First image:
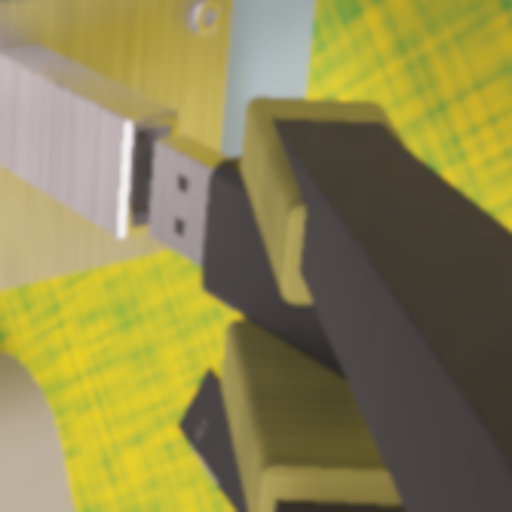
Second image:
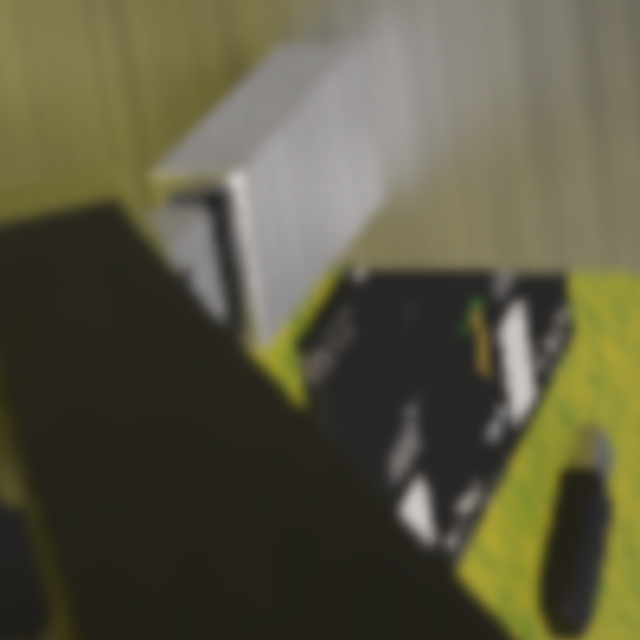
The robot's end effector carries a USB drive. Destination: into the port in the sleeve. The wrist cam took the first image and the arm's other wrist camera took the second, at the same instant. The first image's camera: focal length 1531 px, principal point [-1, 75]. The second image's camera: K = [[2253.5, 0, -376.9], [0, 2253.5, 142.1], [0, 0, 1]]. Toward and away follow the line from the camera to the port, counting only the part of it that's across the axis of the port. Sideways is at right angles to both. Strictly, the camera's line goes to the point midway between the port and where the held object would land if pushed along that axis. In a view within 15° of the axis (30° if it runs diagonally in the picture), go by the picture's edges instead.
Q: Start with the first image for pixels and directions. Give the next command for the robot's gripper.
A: It's lined up and straight, so guide it straight in.
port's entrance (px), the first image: [150, 176]
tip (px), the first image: [166, 184]
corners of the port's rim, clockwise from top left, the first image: [137, 130], [171, 123], [163, 221], [130, 228]
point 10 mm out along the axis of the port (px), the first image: [204, 206]
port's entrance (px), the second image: [206, 263]
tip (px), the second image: [192, 278]
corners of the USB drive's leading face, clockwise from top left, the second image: [152, 207], [208, 207], [232, 348], [177, 346]
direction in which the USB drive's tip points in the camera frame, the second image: [0.56, -0.37, 0.74]
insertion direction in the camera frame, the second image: [0.56, -0.37, 0.74]
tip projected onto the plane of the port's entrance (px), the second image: [206, 262]
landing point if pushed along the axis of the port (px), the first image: [150, 176]
